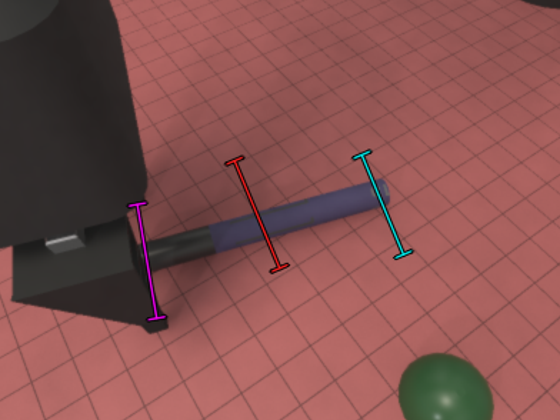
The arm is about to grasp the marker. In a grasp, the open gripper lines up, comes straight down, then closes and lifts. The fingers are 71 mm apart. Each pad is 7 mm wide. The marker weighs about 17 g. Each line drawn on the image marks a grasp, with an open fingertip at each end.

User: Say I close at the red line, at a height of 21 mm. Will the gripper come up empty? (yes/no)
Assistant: yes
